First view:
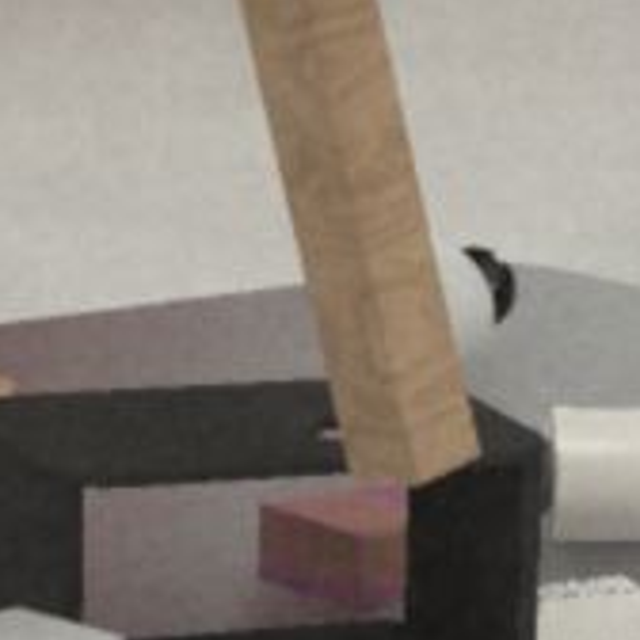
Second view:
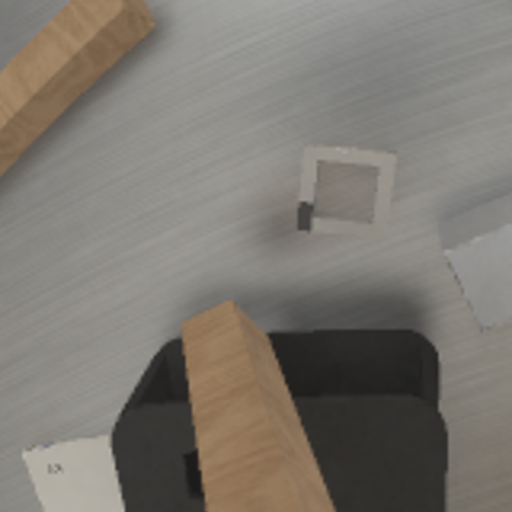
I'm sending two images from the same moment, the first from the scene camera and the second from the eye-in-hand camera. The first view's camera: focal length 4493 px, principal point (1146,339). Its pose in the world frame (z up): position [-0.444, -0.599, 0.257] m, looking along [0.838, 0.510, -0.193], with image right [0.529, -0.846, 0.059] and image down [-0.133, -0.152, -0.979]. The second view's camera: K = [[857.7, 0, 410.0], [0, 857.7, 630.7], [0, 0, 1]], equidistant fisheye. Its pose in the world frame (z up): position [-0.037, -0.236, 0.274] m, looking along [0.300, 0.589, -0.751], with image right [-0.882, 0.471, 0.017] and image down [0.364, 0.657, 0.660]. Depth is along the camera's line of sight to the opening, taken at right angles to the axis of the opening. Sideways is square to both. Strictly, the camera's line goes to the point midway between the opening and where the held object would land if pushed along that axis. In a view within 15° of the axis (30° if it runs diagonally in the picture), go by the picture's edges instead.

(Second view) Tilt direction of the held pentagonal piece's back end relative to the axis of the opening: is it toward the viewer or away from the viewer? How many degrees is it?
toward, 6°
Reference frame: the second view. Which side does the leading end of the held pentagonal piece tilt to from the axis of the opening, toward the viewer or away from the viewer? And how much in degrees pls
away, 6°
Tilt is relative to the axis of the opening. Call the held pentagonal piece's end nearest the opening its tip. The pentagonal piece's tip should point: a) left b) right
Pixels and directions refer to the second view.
b
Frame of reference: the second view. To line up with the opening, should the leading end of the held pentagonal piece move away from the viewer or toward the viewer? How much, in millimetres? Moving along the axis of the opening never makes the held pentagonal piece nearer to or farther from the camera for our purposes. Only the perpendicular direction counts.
away, 32.1 mm
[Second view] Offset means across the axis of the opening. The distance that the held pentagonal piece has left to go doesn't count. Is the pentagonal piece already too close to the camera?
Yes
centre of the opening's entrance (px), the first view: (365,429)
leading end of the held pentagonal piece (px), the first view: (416,466)
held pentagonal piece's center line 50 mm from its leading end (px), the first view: (337,125)
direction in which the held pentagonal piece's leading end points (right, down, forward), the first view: [0.16, 0.93, 0.32]
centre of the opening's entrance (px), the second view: (218,475)
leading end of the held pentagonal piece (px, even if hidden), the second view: (221,341)
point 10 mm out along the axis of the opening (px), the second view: (211,499)
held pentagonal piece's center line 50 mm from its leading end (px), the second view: (249,456)
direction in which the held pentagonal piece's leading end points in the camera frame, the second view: [-0.27, -0.63, 0.72]
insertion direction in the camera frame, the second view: [-0.02, -0.66, 0.75]
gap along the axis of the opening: 2.3 mm
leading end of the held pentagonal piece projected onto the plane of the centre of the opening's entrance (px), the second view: (223,337)
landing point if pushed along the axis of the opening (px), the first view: (416,482)
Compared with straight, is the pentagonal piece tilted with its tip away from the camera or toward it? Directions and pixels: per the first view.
It's tilted with its tip away from the camera.
